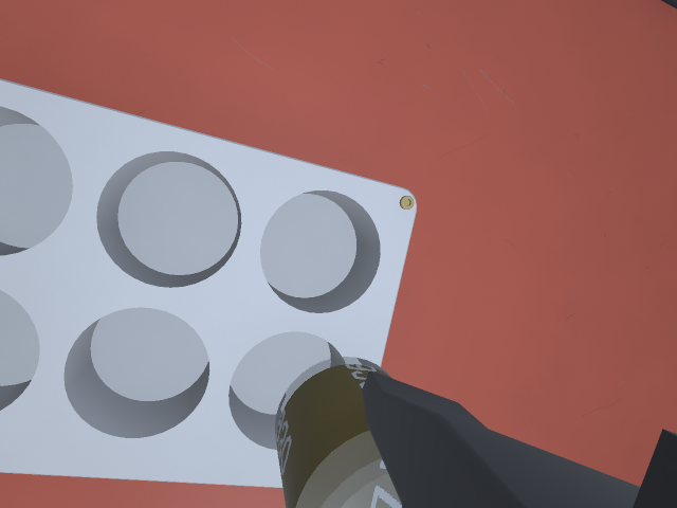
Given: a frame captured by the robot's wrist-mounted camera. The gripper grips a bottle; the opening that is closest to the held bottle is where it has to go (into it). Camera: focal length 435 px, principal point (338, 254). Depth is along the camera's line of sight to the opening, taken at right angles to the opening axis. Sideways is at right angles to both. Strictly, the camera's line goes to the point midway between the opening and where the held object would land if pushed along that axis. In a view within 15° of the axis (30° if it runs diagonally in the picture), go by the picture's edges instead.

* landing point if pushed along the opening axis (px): (322, 388)
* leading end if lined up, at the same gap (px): (304, 424)
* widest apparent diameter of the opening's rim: 126 px
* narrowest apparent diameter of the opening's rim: 113 px

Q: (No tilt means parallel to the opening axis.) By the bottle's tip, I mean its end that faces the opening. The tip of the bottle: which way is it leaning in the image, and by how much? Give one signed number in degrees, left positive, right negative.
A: -2°

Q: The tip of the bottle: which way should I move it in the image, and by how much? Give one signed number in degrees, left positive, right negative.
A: 2°

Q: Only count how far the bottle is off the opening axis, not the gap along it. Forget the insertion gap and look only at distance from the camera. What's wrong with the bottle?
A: Too far from the camera.
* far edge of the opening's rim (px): (316, 441)
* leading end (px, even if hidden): (340, 419)
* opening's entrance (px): (291, 391)

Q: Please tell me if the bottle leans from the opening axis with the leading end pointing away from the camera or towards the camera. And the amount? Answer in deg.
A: 2° away

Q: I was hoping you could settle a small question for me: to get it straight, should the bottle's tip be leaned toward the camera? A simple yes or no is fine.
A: Yes
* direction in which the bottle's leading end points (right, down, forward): [-0.21, -0.07, 0.97]
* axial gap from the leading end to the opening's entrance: 27 mm
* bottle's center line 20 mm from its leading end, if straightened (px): (359, 451)
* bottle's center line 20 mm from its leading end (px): (356, 450)
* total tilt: 3°
